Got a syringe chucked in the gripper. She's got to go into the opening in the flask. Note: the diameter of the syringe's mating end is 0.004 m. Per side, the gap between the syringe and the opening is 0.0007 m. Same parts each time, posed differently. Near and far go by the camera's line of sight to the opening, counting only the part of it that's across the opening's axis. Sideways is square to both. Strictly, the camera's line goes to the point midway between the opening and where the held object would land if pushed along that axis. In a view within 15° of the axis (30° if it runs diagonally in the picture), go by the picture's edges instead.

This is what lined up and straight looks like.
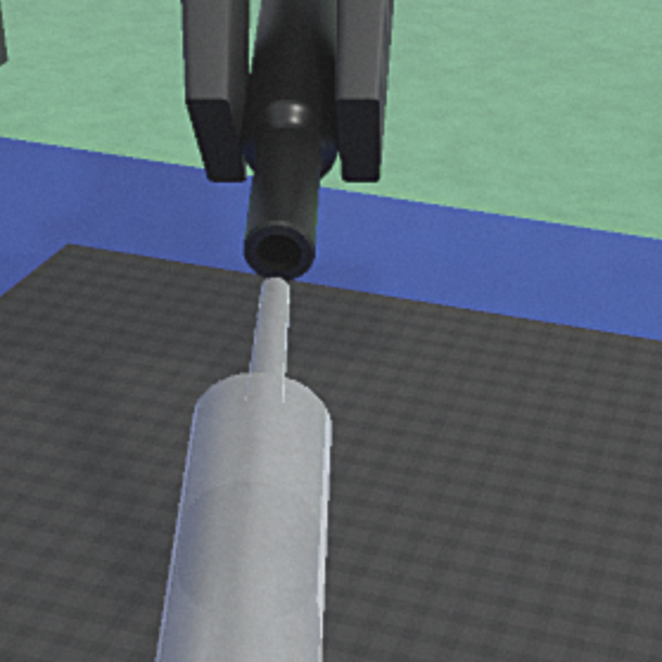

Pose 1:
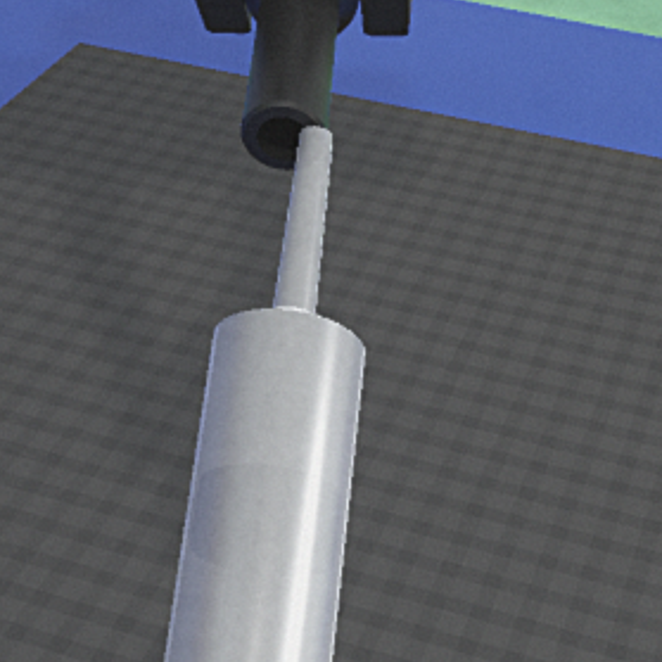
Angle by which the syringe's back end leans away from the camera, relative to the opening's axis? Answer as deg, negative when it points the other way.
14.9
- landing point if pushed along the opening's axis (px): (317, 132)
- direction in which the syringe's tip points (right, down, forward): [0.09, -0.94, 0.33]

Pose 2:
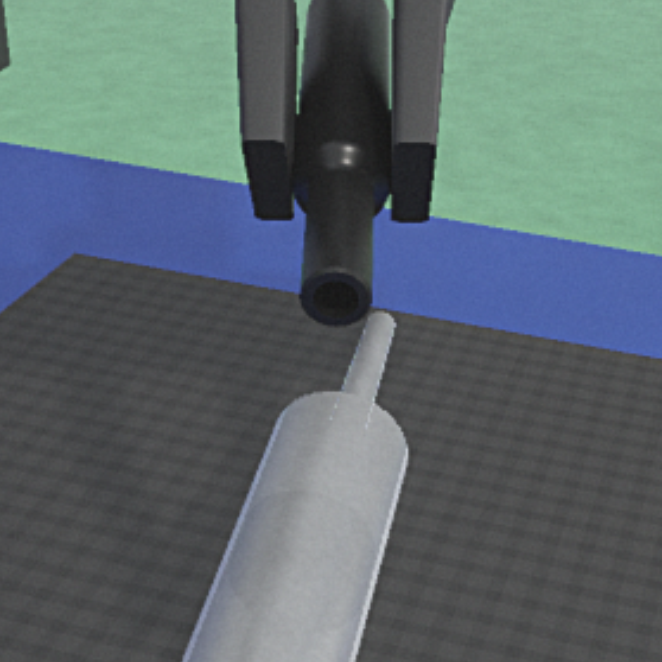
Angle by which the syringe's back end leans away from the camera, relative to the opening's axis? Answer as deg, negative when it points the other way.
-4.0
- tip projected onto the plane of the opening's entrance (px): (381, 309)
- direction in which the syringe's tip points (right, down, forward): [0.18, -0.66, 0.73]

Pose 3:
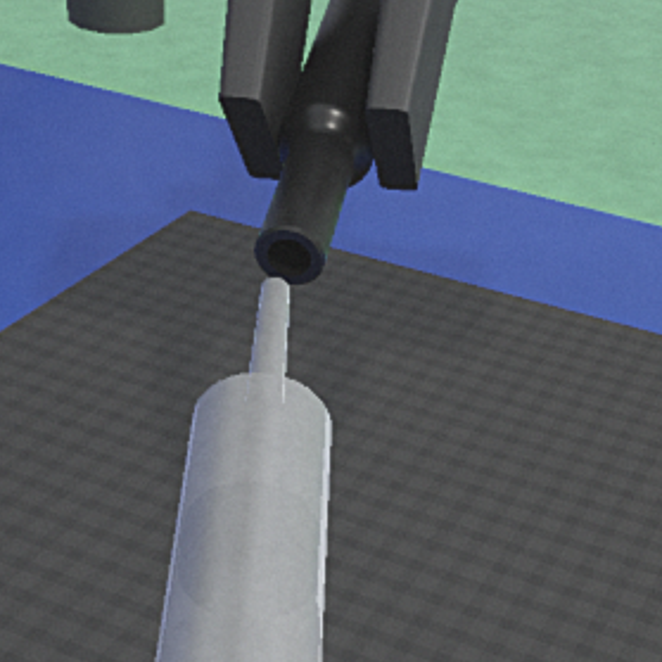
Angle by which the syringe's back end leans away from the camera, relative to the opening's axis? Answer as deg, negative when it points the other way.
-3.6
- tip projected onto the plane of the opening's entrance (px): (288, 249)
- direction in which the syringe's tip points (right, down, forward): [0.00, -0.73, 0.69]

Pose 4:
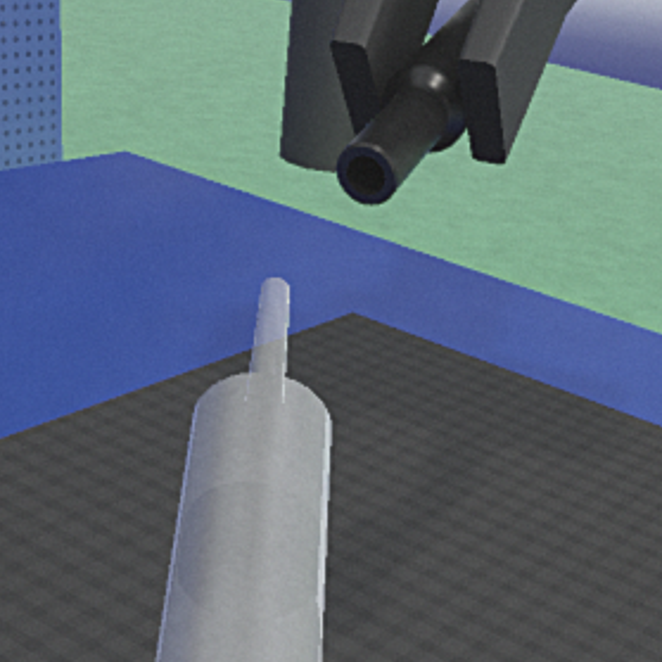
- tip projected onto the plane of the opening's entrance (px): (362, 189)
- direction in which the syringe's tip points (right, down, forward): [0.00, -0.73, 0.69]

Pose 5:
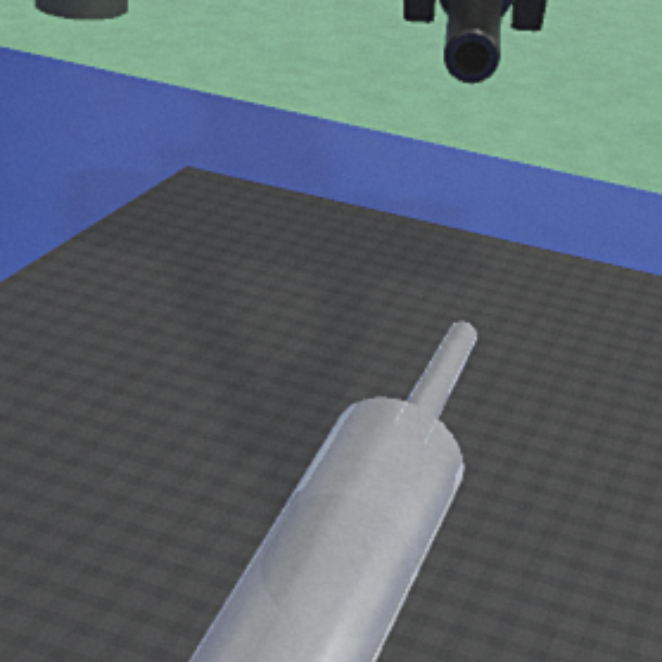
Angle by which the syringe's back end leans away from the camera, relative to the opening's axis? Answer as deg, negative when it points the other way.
-3.1
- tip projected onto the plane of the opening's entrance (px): (478, 60)
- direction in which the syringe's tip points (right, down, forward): [0.33, -0.64, 0.69]

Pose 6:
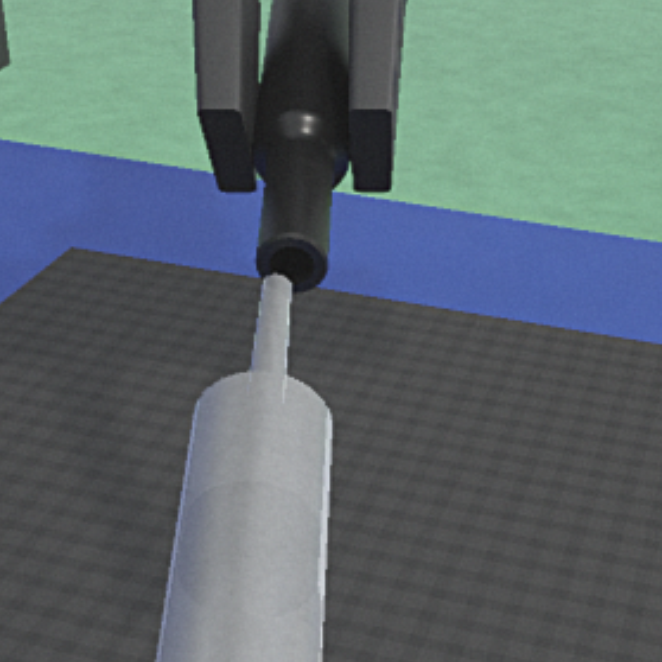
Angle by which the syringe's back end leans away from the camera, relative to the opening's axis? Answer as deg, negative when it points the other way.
0.4
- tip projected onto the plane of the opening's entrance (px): (279, 259)
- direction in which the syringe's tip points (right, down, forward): [0.00, -0.73, 0.68]

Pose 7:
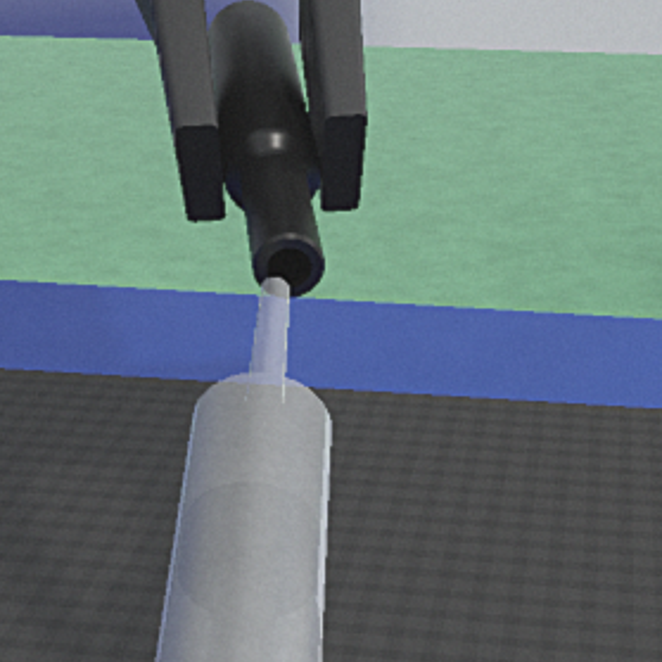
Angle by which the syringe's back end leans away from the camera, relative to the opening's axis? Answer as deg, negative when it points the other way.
4.7
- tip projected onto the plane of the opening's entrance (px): (272, 269)
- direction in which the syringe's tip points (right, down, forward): [0.00, -0.73, 0.69]
